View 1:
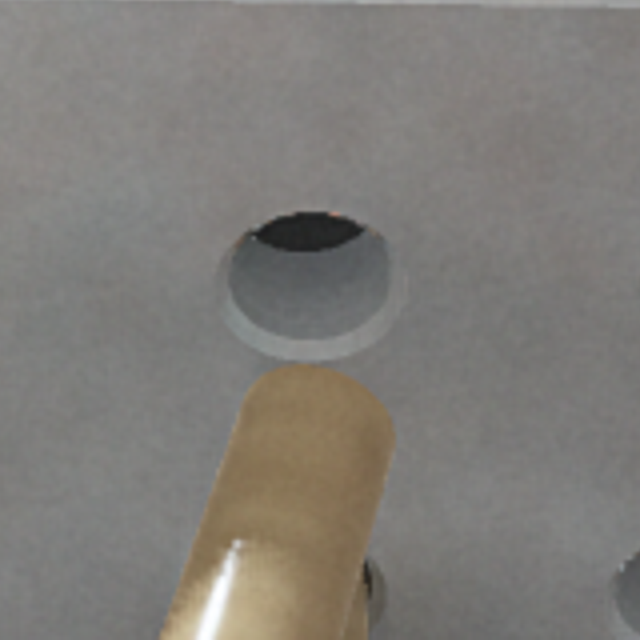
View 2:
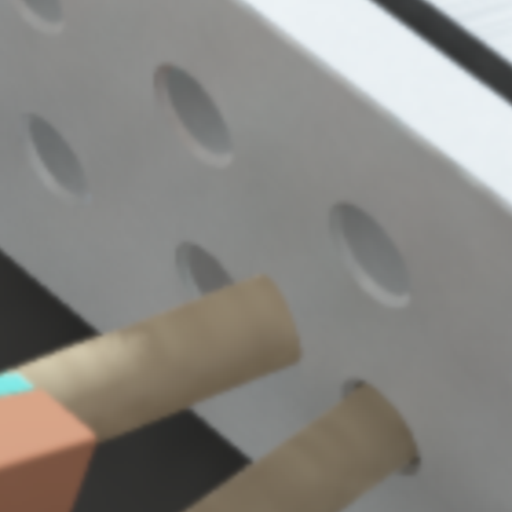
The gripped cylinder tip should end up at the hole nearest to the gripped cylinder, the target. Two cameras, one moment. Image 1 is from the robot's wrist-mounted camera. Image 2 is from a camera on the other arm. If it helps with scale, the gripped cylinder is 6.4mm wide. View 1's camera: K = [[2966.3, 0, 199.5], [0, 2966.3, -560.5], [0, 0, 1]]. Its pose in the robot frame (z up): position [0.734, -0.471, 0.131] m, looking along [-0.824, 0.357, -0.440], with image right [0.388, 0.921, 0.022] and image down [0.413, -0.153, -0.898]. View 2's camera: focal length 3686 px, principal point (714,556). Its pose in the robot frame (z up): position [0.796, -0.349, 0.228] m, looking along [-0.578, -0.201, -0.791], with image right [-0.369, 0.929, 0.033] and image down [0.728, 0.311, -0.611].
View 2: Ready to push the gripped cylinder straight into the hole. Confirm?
No. Tilt the gripped cylinder's rear end 13 degrees toward the bottom of the picture and 8 degrees toward the viewer, pivoting on its tip. Then slide it straight in.
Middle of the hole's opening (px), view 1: (310,287)
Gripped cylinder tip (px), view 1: (318,427)
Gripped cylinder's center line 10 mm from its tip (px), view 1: (258,615)
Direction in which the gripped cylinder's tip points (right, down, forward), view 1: [0.26, -0.41, 0.88]
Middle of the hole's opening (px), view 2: (369,255)
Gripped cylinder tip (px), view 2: (279,318)
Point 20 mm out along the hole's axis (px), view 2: (141,414)
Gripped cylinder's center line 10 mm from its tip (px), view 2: (141,372)
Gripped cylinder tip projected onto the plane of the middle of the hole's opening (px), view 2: (369,255)
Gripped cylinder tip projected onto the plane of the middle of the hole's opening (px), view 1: (310,287)
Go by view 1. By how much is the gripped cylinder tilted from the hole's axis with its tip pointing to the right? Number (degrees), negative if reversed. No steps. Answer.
15
